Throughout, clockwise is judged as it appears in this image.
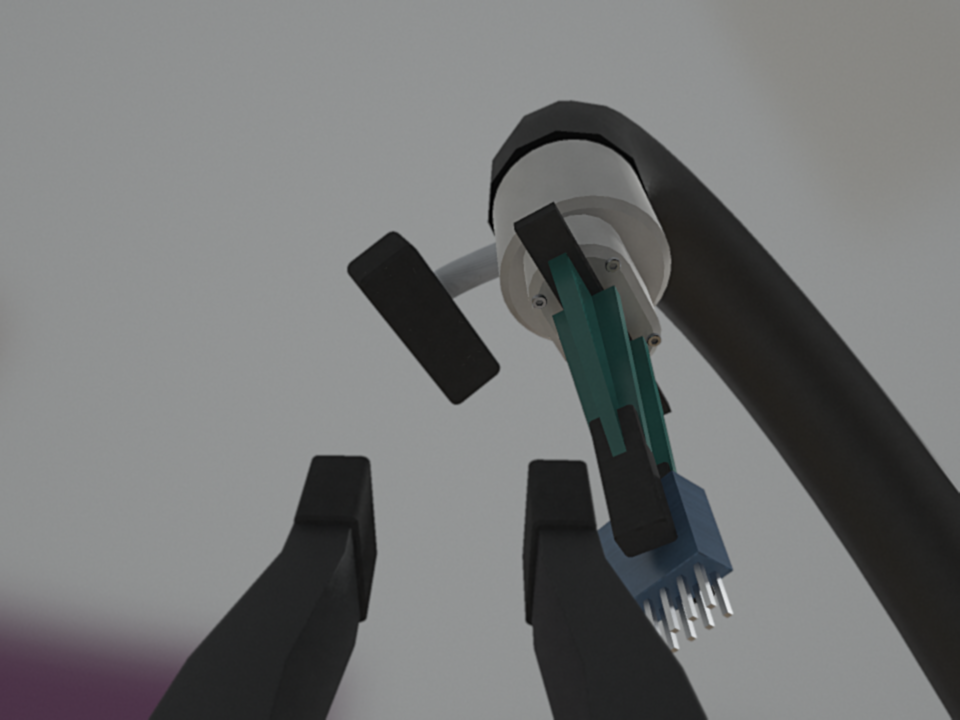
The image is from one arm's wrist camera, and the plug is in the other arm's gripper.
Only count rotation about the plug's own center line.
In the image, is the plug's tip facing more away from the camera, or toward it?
toward
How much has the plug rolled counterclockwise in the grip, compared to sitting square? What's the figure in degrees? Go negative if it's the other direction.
22
